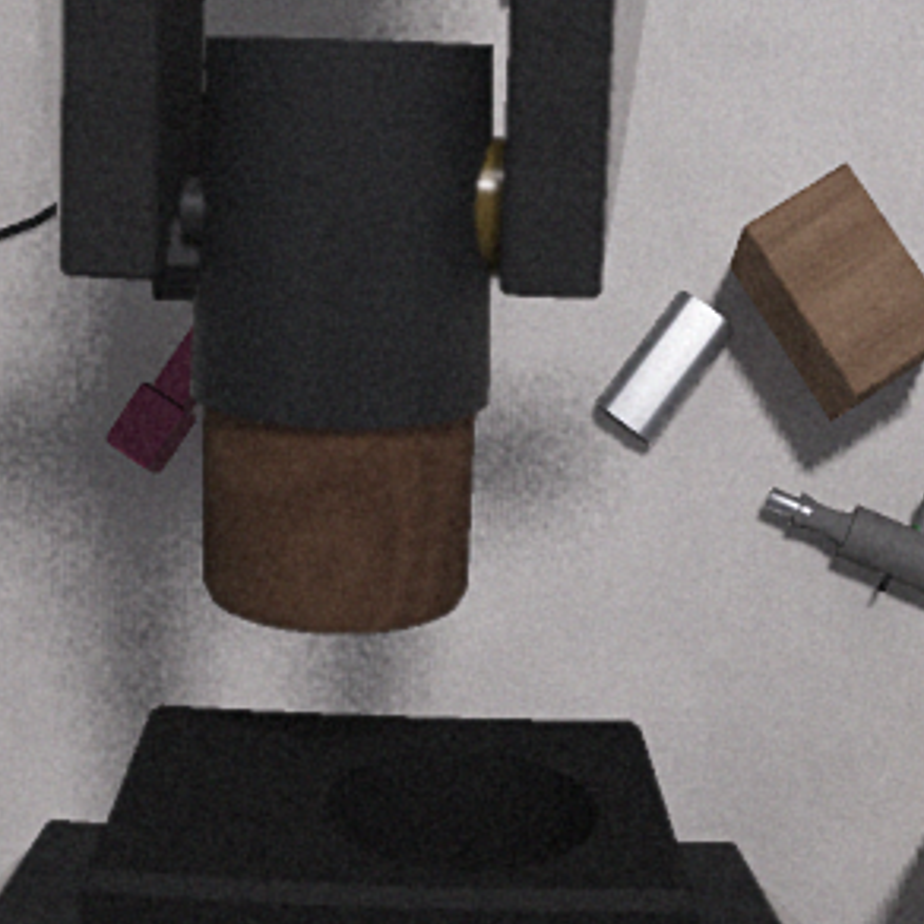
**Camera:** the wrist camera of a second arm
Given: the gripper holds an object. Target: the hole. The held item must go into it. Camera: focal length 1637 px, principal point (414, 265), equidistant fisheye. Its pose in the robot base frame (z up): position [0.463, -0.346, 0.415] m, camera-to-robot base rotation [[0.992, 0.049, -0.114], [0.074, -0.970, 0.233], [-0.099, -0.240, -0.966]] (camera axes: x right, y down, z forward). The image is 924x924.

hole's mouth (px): (462, 806)
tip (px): (335, 591)
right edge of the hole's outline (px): (598, 808)
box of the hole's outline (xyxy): [325, 750, 599, 870]
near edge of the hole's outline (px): (465, 871)
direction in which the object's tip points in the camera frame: [-0.03, 0.99, 0.13]
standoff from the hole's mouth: 19.3 mm
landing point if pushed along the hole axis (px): (331, 781)

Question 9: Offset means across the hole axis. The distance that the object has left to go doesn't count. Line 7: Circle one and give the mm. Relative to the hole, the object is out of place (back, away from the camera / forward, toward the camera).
Back, away from the camera, 4.4 mm

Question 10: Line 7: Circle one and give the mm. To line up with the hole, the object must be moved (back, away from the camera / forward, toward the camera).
Forward, toward the camera, 4.4 mm

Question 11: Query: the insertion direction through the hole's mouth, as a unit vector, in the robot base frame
[0.00, -0.93, -0.36]

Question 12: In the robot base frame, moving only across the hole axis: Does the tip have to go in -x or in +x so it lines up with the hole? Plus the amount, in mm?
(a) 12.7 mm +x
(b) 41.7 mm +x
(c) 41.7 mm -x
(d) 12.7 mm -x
a

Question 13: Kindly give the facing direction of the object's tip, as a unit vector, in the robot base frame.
[0.00, -0.93, -0.36]

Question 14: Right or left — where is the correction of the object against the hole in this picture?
Right

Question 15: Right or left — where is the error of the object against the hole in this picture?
Left
